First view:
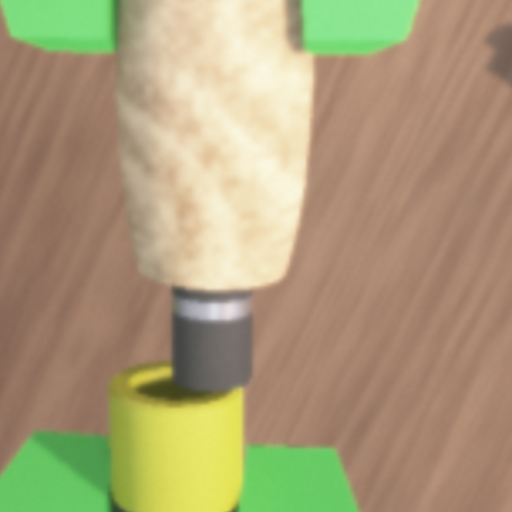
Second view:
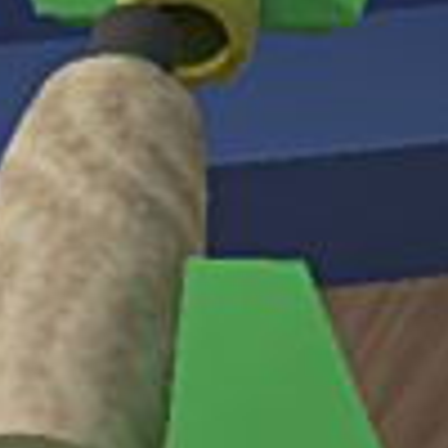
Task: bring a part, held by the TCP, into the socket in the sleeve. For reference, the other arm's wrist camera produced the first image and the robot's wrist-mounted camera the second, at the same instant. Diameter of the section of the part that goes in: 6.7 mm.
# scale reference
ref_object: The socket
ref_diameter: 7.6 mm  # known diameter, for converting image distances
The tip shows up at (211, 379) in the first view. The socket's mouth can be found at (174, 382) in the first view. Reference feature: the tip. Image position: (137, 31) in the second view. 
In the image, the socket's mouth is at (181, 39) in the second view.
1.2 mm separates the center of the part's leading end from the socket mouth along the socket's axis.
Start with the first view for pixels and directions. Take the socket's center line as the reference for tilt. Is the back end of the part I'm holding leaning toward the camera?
No.

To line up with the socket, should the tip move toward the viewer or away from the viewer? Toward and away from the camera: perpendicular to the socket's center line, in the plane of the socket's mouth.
Away

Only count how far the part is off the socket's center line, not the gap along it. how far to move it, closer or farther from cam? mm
farther, 1.9 mm

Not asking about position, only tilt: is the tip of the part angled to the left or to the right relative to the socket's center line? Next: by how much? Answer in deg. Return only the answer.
Left, 1°

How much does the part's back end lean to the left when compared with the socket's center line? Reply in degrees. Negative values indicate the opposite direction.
-1
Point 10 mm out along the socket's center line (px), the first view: (172, 274)
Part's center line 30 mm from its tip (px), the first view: (215, 29)
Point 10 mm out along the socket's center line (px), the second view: (166, 118)
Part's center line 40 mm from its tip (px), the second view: (54, 424)
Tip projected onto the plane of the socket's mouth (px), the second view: (139, 22)
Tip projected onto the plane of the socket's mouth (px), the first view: (211, 391)

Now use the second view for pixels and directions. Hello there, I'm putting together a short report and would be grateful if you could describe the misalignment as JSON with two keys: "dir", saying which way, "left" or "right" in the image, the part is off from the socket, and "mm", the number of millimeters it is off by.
{"dir": "left", "mm": 3.6}
